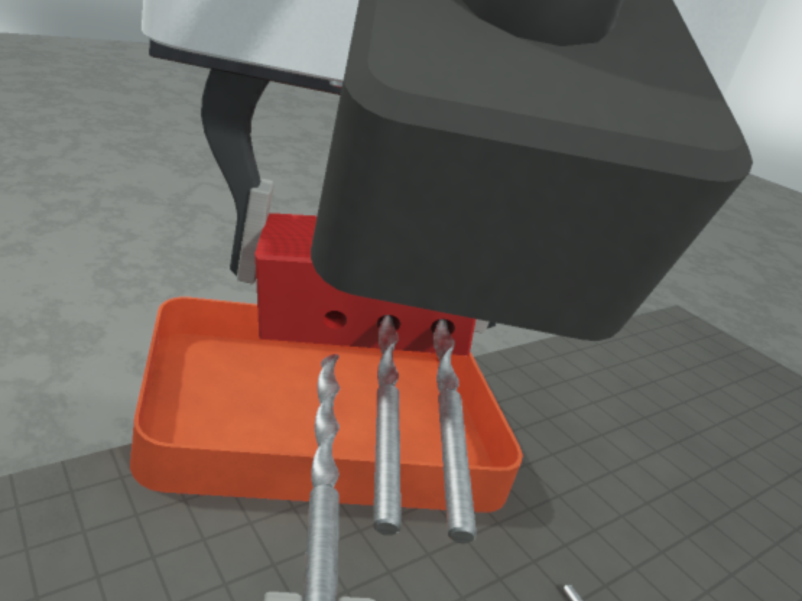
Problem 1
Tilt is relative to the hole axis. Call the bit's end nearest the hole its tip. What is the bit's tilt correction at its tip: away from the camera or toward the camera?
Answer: The tip needs 11° toward the camera.
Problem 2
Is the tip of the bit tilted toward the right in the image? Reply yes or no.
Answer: no
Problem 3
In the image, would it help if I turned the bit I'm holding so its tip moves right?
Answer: Yes
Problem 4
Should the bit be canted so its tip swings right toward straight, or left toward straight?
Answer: Right
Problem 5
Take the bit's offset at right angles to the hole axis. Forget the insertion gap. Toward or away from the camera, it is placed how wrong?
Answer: Too much toward the camera
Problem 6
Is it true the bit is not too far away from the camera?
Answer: Yes
